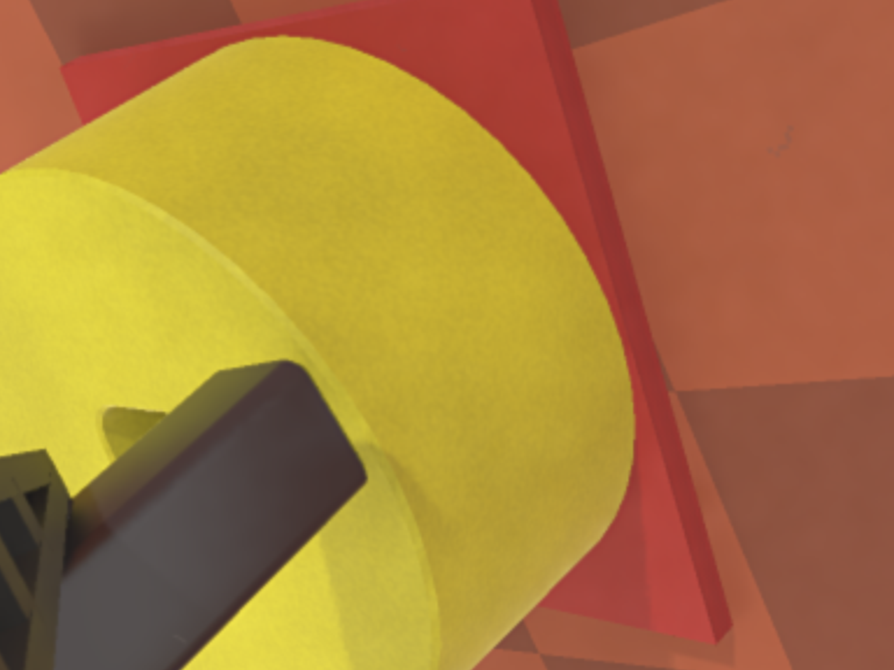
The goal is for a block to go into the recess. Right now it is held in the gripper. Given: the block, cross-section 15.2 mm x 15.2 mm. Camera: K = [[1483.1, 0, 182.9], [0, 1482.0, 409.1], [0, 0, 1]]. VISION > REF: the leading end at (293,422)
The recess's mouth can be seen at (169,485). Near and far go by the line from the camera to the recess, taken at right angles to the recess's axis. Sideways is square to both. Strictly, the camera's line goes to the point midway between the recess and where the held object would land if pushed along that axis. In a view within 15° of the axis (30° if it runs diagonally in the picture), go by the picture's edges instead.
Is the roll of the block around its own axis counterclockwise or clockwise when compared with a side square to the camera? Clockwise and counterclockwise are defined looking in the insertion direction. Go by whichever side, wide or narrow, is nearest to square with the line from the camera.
Clockwise
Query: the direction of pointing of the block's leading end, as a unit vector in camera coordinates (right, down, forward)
[0.65, -0.57, 0.49]
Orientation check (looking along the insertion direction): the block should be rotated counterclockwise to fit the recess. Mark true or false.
False
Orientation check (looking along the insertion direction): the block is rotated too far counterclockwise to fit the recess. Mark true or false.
True
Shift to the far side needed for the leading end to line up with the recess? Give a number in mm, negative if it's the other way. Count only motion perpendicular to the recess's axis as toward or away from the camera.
43
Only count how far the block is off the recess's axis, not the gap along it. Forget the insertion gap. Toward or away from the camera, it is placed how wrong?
Too much toward the camera
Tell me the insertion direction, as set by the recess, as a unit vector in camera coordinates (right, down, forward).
[0.69, -0.51, 0.51]
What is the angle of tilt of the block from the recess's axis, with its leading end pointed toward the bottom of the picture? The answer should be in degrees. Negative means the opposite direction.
-4.3
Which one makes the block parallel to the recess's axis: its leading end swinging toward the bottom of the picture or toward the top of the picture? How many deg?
Down, 4.3 degrees
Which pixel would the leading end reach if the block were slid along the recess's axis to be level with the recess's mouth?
(344,382)
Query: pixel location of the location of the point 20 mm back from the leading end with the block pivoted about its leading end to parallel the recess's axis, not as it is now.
(151,534)
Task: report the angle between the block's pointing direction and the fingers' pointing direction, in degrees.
50.5 degrees
